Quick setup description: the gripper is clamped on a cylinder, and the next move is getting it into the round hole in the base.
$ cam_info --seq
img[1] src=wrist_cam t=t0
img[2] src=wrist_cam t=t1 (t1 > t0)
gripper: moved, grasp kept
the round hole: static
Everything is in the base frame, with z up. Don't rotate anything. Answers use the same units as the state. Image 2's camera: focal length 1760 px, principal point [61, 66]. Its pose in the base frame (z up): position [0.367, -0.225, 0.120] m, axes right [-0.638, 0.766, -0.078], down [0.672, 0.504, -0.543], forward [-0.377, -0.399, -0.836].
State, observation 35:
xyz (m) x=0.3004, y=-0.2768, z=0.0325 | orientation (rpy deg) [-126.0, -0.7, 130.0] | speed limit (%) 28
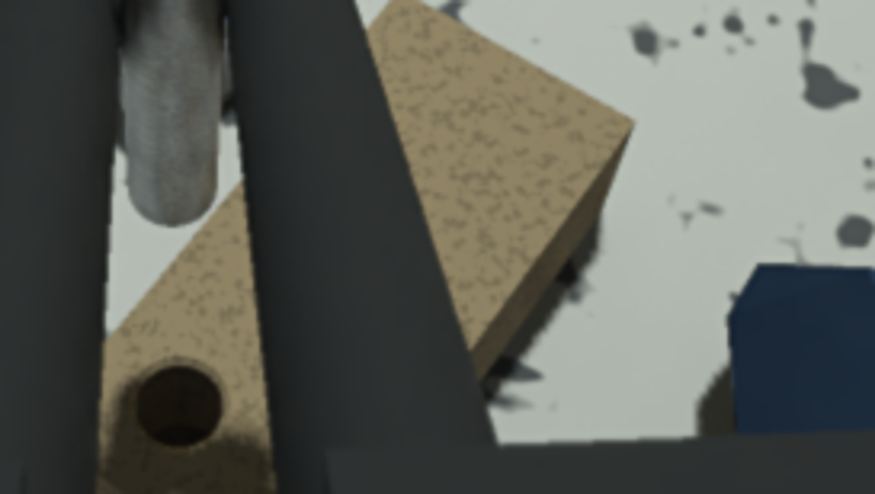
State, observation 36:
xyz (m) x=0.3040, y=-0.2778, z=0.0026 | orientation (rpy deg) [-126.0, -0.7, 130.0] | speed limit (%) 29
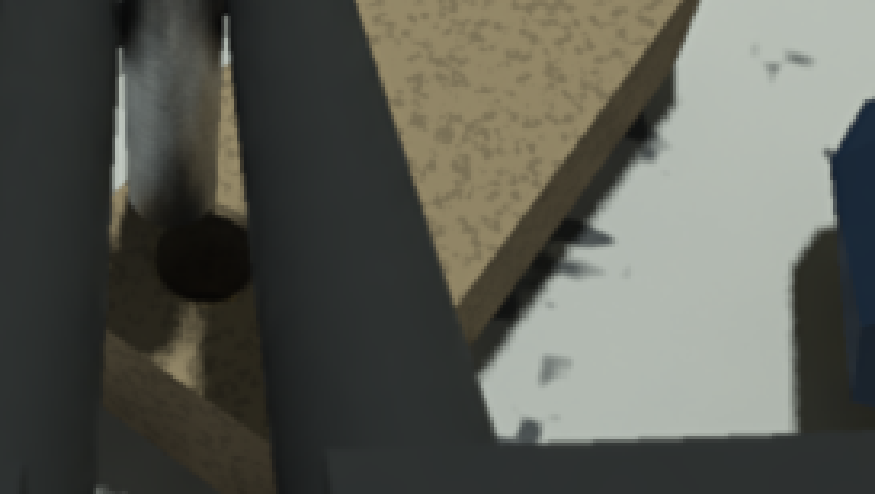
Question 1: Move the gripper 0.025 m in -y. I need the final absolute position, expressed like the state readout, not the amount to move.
x=0.3040, y=-0.3028, z=0.0026

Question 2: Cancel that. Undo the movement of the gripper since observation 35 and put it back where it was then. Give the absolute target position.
x=0.3004, y=-0.2768, z=0.0325
